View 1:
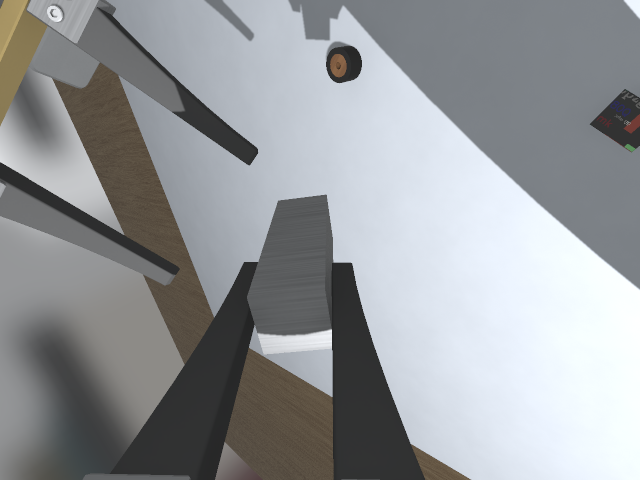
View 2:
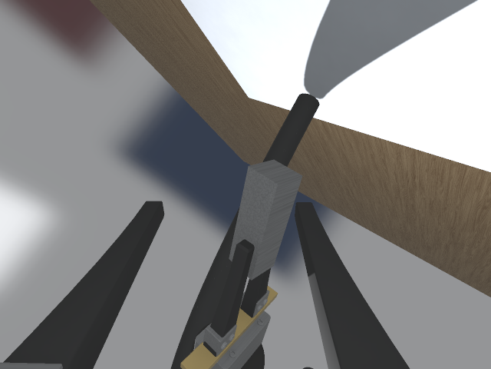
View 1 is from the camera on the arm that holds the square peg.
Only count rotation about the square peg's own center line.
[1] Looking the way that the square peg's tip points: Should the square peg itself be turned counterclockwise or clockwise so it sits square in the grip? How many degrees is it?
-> 8 degrees clockwise

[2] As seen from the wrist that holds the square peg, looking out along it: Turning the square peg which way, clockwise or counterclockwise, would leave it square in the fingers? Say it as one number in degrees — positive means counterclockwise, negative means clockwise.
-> -8

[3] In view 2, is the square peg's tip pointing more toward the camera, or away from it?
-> Toward
